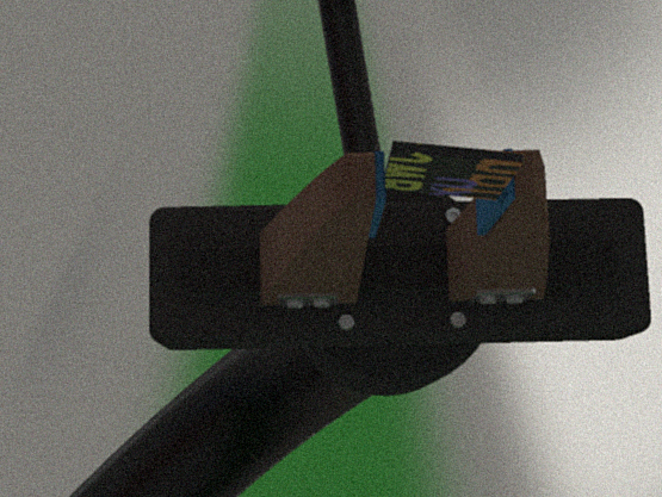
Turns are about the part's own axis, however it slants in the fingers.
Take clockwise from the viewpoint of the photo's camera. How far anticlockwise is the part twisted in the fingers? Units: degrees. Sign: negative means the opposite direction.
-7
